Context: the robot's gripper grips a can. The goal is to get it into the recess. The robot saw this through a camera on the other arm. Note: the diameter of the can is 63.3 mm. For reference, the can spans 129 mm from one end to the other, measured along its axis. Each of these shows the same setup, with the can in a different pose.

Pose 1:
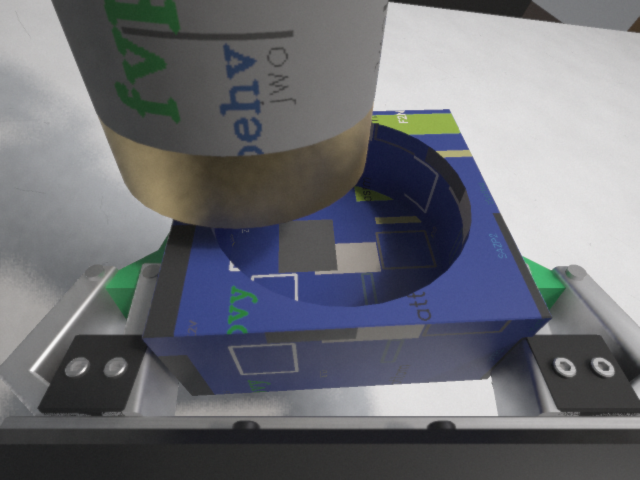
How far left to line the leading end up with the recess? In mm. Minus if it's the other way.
-23.7

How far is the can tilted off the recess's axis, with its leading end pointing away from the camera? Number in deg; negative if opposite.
-7

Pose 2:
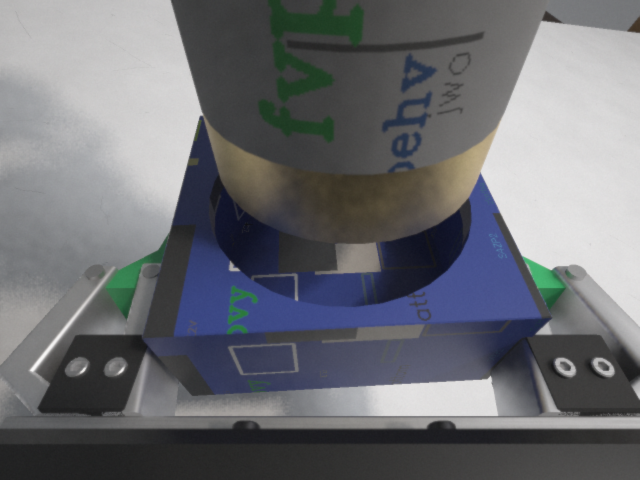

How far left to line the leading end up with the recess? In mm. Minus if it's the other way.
1.0

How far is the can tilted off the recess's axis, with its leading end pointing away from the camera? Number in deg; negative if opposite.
-2

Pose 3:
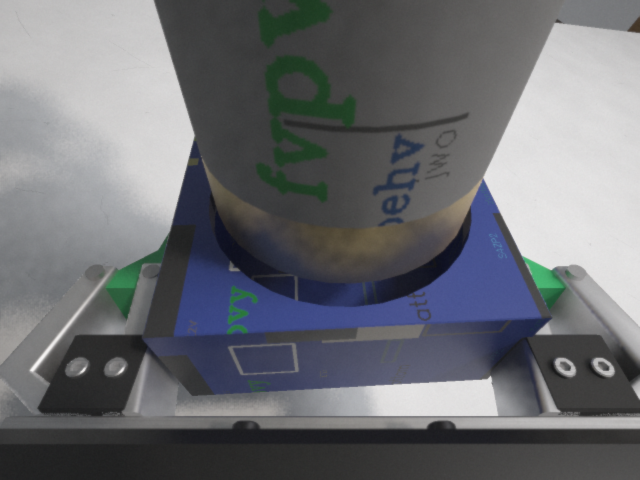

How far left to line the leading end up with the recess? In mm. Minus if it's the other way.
0.0

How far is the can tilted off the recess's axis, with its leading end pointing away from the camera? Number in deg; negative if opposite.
0

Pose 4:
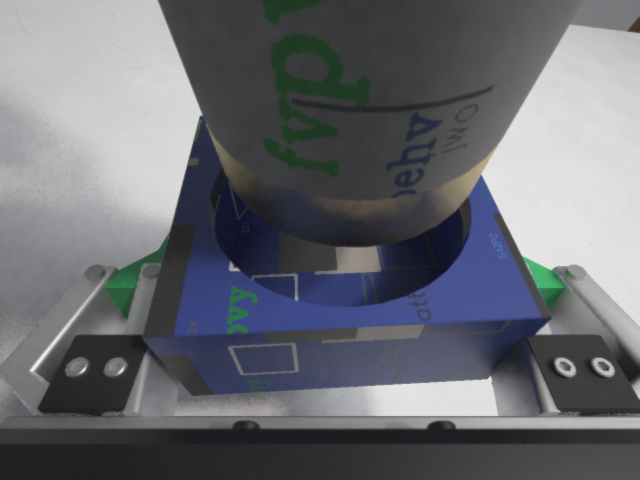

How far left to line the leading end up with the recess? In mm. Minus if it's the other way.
1.6

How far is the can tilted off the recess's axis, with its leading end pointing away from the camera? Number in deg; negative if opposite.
11

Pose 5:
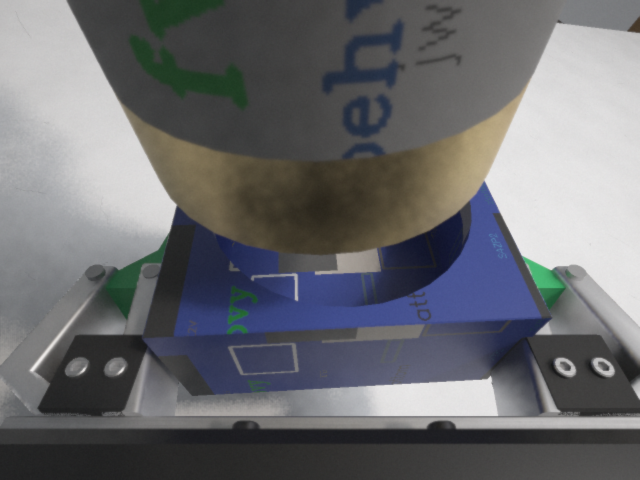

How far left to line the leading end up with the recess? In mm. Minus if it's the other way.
-4.5

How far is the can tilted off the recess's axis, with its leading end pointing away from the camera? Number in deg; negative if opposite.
2

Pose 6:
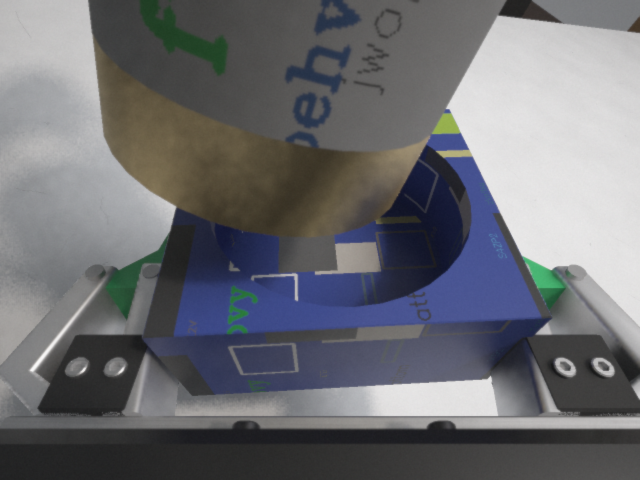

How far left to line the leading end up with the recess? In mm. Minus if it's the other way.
-17.7

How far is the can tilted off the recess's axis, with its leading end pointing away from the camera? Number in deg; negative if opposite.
-6

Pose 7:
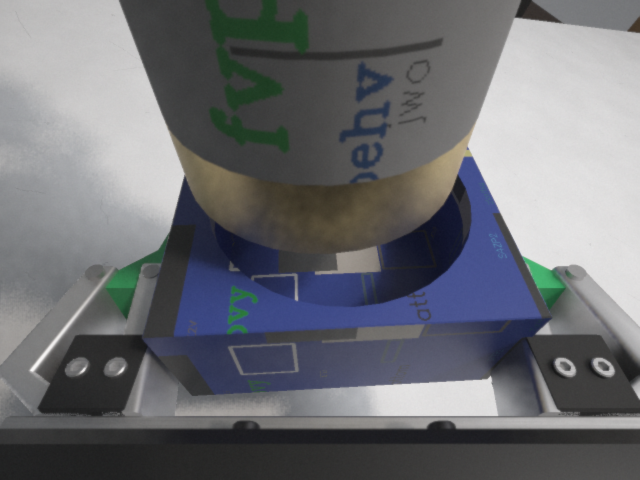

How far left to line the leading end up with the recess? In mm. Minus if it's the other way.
-5.1

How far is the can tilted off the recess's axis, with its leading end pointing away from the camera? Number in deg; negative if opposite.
0

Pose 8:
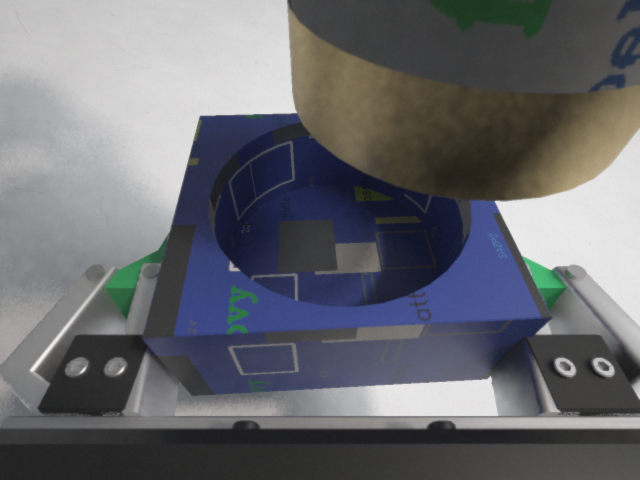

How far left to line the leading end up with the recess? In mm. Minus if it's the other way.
20.5

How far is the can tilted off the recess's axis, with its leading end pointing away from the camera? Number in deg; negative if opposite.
0
